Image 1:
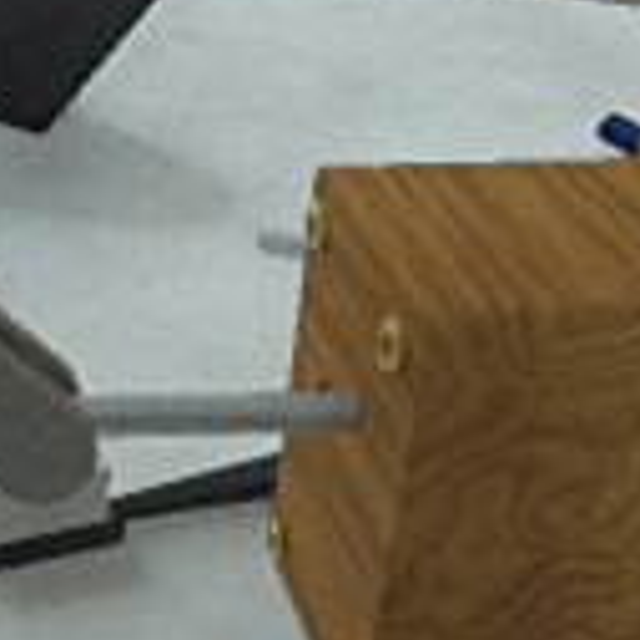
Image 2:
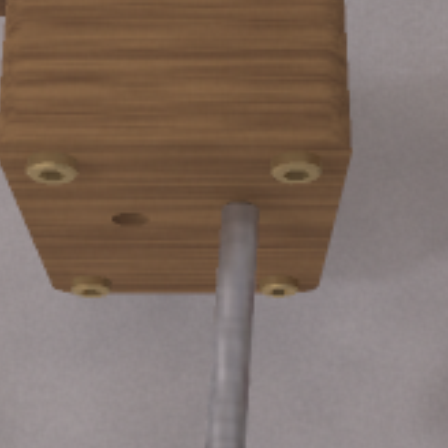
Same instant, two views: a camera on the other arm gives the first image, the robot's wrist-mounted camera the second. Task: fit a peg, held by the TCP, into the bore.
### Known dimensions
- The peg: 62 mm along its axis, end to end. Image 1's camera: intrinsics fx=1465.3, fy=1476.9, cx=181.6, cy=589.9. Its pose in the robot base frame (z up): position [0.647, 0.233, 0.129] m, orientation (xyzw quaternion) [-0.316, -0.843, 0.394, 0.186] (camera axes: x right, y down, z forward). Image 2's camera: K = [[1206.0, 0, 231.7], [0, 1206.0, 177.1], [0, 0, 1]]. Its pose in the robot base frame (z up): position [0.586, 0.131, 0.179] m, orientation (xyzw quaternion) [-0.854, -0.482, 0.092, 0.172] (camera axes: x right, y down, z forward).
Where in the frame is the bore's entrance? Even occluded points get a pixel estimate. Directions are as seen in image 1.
(323, 401)

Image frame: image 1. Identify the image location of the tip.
(360, 411)

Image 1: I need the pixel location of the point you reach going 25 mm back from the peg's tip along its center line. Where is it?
(107, 416)

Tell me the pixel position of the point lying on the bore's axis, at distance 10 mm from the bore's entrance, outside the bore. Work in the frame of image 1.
(234, 406)

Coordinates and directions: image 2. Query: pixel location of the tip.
(241, 205)

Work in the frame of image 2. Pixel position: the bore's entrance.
(130, 219)

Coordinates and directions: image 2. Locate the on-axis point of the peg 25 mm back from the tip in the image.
(226, 432)

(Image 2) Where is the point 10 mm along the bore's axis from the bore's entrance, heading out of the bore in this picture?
(128, 302)

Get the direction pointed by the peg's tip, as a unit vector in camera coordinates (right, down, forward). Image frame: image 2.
[0.06, -0.92, 0.38]

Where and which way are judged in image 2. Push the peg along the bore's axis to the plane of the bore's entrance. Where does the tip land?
(241, 198)

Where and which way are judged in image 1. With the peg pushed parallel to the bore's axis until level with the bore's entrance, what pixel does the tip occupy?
(368, 411)

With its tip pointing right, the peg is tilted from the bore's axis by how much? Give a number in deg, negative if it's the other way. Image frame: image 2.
3.9

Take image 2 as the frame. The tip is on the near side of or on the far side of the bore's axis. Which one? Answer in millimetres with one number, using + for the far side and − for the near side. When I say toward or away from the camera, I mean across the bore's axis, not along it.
-6.9
